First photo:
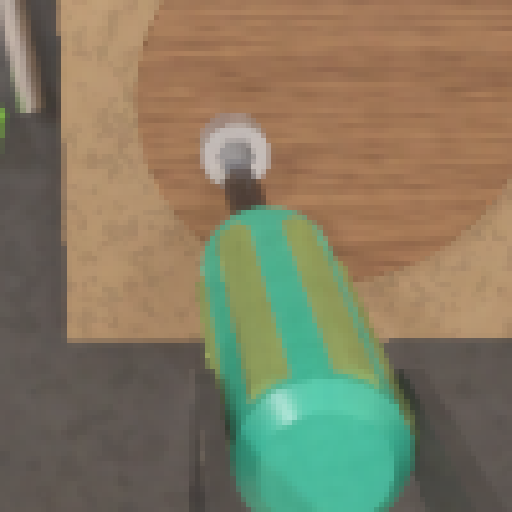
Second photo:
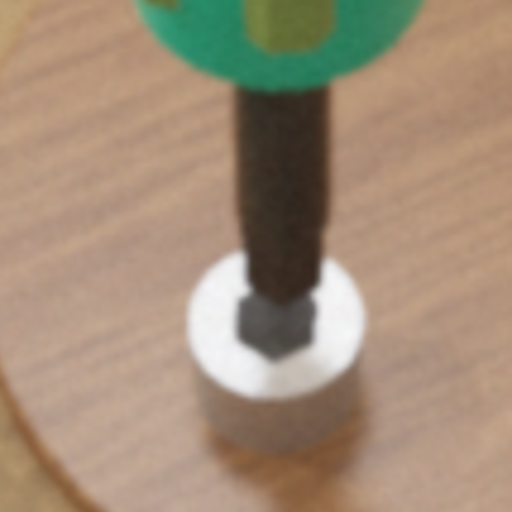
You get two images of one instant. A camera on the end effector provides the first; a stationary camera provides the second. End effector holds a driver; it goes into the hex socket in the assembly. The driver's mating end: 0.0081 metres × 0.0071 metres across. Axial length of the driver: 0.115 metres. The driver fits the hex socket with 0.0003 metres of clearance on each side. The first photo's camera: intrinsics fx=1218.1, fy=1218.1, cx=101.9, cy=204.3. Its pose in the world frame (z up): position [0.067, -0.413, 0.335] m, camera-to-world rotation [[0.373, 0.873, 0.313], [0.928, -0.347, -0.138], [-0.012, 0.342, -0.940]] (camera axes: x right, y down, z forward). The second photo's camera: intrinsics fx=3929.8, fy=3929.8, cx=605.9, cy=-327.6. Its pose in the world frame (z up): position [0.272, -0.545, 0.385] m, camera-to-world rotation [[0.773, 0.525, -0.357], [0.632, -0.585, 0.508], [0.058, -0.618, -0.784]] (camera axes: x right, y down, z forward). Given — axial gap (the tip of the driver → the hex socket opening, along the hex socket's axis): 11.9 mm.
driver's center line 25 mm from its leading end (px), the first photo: [253, 223]
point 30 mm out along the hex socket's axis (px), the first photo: [249, 202]

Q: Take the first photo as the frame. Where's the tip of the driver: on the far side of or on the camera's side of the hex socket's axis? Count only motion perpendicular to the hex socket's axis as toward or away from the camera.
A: far side

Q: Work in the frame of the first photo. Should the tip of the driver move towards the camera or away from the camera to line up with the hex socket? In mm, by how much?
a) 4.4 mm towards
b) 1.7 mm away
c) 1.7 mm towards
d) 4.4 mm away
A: c
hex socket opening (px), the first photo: [236, 157]
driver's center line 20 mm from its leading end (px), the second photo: [282, 148]
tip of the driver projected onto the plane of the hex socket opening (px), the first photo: [236, 164]
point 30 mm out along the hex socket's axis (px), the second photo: [273, 144]
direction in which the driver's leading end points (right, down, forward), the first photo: [0.01, -0.34, 0.94]
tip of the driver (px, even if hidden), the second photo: [284, 269]
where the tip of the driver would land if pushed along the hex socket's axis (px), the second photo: [285, 336]
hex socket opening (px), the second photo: [276, 320]
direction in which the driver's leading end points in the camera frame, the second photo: [-0.06, 0.62, 0.78]
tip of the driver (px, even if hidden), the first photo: [241, 181]
